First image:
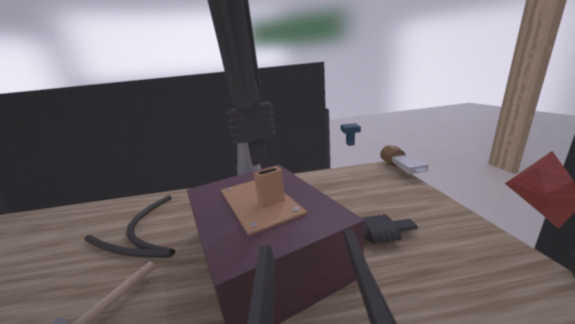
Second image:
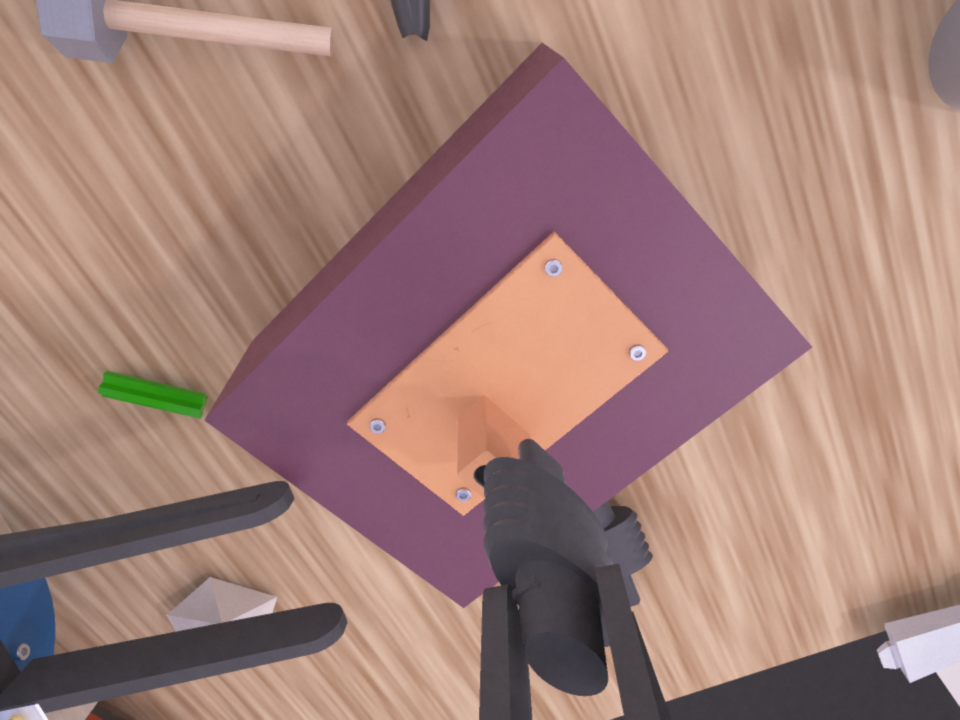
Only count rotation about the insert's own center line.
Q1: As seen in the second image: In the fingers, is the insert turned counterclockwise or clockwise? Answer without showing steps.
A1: counterclockwise
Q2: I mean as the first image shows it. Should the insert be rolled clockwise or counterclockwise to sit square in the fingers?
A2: clockwise
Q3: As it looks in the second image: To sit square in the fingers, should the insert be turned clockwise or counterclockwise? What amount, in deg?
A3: clockwise, 30°
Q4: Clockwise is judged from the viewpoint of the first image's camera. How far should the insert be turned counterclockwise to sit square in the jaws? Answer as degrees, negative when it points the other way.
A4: -30
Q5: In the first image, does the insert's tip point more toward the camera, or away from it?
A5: away
